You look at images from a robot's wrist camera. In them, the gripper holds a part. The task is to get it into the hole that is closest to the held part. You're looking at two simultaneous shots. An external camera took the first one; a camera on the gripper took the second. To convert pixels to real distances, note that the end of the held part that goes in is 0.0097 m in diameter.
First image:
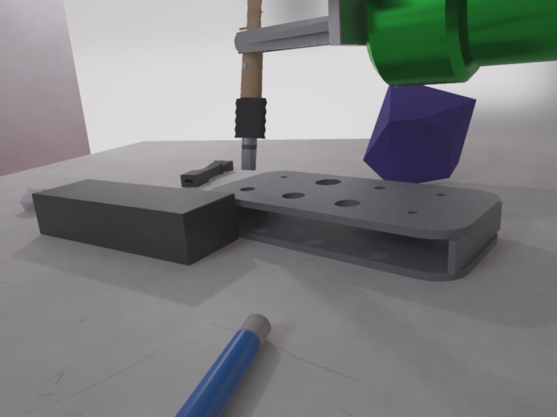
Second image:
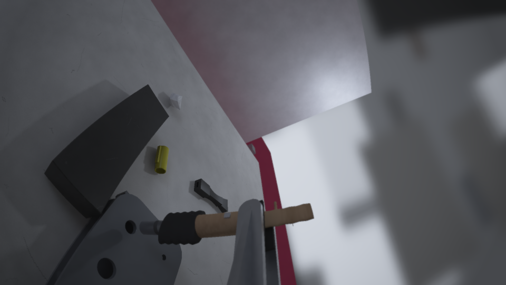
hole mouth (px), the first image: (247, 189)
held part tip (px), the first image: (248, 170)
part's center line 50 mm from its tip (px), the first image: (251, 90)
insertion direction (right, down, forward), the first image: [0.07, 0.96, 0.28]
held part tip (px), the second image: (143, 227)
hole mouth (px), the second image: (130, 227)
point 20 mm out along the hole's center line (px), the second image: (147, 224)
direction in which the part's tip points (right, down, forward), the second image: [-0.97, 0.21, 0.13]
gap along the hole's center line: 1.18 cm
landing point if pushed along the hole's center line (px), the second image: (134, 229)
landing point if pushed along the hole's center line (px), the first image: (249, 187)
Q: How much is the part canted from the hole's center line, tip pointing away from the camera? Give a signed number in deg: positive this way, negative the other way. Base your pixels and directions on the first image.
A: -8.5
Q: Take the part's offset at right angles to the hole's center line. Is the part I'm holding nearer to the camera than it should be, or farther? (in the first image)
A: It's farther than it should be.
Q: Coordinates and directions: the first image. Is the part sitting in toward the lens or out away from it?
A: out
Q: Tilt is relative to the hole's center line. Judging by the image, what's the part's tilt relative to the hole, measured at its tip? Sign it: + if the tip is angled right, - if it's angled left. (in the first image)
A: -7.1°
